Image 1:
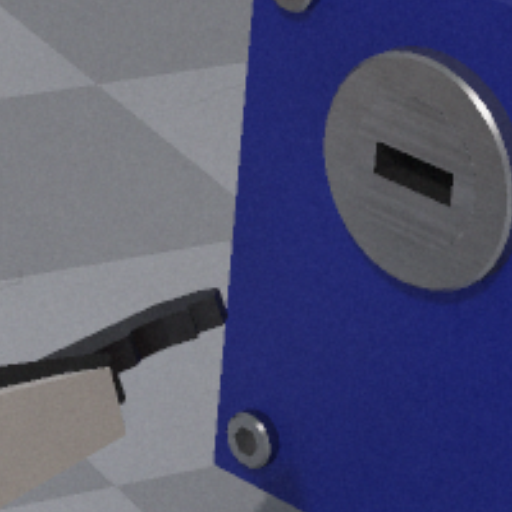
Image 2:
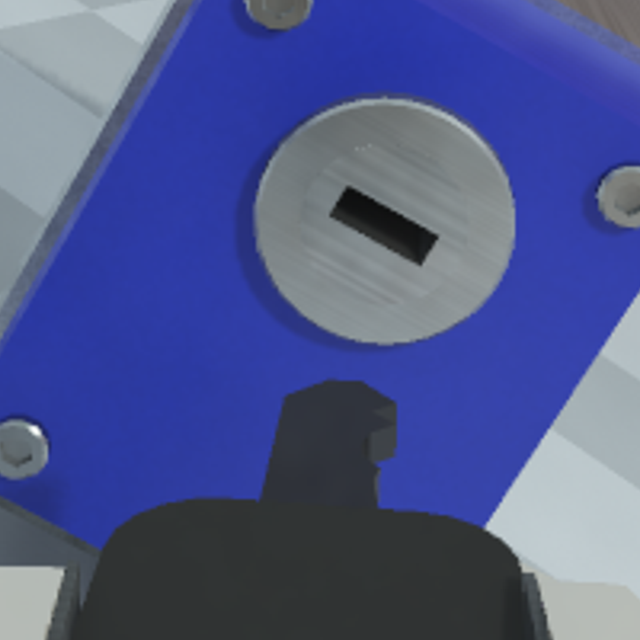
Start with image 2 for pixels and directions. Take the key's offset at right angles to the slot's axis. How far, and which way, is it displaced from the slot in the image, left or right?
2 mm left
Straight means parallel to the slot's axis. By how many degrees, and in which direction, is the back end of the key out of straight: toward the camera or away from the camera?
4°, away from the camera
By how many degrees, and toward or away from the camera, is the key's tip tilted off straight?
4 degrees, toward the camera.
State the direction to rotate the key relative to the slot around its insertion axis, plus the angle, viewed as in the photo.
clockwise, 28°
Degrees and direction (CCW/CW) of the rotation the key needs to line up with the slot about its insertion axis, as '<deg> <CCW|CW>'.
28 CW
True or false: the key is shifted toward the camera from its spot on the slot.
False
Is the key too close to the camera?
No.
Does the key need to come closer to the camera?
Yes.
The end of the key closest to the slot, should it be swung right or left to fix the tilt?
It should be swung left.
